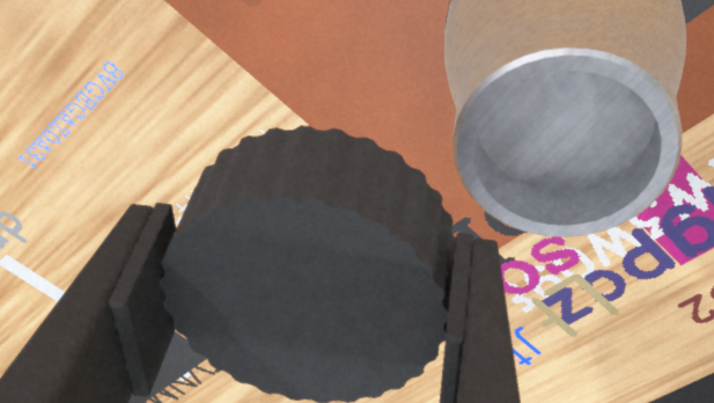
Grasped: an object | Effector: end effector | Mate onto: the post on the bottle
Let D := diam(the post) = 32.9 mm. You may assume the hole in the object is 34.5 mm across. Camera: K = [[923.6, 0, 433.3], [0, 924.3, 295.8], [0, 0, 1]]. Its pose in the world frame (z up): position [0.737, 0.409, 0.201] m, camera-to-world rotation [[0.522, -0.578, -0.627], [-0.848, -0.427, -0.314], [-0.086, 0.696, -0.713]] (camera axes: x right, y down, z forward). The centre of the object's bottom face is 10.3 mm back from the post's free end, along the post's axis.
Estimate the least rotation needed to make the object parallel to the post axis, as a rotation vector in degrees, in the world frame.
[0, 0, 0]

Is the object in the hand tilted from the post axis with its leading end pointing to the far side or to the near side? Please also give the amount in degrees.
0.0°

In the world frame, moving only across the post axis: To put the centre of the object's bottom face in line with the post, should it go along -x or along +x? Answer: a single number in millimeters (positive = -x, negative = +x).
-26.5

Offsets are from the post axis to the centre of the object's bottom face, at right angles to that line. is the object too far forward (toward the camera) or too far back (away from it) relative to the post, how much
too far back, 13.0 mm

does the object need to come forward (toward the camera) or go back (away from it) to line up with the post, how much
forward, 13.0 mm

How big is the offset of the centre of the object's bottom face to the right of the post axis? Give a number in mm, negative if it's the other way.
-33.4

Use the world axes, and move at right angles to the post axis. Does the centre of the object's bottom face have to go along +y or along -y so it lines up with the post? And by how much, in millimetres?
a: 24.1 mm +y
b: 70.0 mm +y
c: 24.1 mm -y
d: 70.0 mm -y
c

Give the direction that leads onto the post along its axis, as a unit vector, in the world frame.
[0.00, 0.00, -1.00]

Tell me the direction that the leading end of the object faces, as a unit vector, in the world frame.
[0.00, 0.00, -1.00]
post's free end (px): (565, 153)
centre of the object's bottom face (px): (323, 238)
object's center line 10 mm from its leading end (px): (311, 285)
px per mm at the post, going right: 6.9
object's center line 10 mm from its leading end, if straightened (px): (311, 285)
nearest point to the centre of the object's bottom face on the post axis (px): (566, 197)
